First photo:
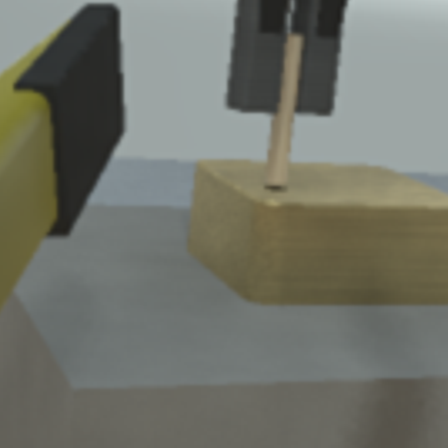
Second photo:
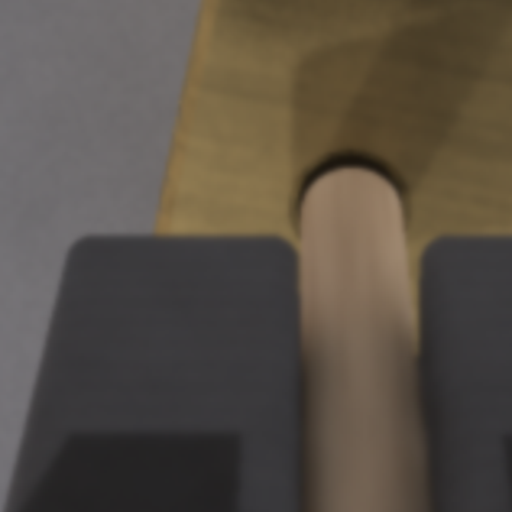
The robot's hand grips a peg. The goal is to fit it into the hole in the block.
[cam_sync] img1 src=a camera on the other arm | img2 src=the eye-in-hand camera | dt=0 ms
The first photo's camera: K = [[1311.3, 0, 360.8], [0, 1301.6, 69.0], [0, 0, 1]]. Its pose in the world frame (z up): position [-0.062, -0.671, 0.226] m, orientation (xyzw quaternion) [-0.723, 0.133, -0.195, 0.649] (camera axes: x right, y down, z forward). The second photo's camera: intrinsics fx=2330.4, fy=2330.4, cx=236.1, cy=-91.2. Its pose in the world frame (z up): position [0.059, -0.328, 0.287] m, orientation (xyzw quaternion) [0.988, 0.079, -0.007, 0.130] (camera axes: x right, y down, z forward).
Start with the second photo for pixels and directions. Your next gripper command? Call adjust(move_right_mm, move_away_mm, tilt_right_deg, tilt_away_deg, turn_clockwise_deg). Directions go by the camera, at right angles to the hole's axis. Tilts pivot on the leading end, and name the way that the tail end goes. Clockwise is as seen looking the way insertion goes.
adjust(-0.1, 0.1, 0, 0, 0)
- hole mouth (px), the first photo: x=274, y=188
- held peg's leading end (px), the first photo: x=275, y=182
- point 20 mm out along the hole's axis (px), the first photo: x=283, y=109
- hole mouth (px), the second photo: x=350, y=207
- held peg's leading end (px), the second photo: x=351, y=215
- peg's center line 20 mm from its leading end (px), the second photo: x=360, y=383
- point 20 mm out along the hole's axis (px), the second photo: x=355, y=372
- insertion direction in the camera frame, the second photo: [0.03, -0.26, 0.97]
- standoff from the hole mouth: 1.4 mm
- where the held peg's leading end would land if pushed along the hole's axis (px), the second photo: x=351, y=206
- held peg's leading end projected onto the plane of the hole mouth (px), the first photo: x=274, y=188
